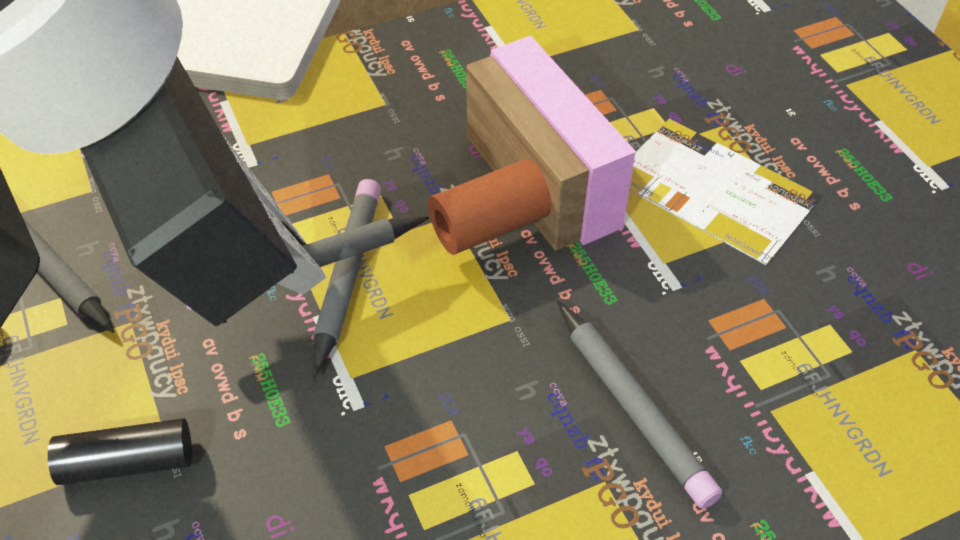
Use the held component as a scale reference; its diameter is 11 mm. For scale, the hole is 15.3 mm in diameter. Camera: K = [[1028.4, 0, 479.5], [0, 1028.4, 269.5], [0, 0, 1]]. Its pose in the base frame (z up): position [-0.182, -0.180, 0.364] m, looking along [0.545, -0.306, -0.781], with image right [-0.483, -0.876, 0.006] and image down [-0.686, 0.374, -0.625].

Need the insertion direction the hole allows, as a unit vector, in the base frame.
[0.00, -1.00, 0.00]

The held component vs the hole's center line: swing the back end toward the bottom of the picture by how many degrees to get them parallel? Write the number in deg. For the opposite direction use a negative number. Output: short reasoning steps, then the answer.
Leading end at x=428, y=217
50 mm back along its center line: x=321, y=252
If it were straight, that would be at x=323, y=259
The difference has a component of 6.8 px toward the top of the picture
At about 2.37 px/mm, that's 6.8 / 2.37 = 2.9 mm
Its back end leans asin(2.9 / 50) = 3° that way, so its leading end points toward the bottom of the picture
Answer: 3

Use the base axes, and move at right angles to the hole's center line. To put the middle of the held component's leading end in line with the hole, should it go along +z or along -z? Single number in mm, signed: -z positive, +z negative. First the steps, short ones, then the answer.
Move toward the bottom of the picture ≈ 5.7 mm, along [-0.78, 0.00, -0.62]
Move to the far side ≈ -4.1 mm, along [0.62, 0.00, -0.78]
z: 5.7 × -0.62 + -4.1 × -0.78 = -0.3 mm
Answer: 0.3

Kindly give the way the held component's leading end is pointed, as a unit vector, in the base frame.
[-0.01, -1.00, -0.08]

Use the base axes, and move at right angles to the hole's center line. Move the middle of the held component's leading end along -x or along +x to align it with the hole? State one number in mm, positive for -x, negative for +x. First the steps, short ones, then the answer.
Move toward the bottom of the picture ≈ 5.7 mm, along [-0.78, 0.00, -0.62]
Move to the far side ≈ -4.1 mm, along [0.62, 0.00, -0.78]
x: 5.7 × -0.78 + -4.1 × 0.62 = -7.0 mm
Answer: 7.0

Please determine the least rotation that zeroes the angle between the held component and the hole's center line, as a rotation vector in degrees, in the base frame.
[-4, 0, 1]

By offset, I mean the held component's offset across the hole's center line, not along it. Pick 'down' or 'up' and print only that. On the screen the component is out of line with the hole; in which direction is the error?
up

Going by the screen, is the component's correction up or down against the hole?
The correction is down on the screen.

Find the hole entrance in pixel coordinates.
x=442, y=225

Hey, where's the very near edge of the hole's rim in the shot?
x=447, y=224

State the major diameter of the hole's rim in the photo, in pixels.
35 px

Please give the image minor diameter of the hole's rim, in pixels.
10 px

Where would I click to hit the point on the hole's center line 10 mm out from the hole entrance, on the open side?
x=421, y=234

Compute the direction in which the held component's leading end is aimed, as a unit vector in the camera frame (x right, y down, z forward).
[0.88, -0.32, 0.36]

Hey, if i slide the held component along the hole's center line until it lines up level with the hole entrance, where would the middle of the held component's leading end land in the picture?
x=434, y=214
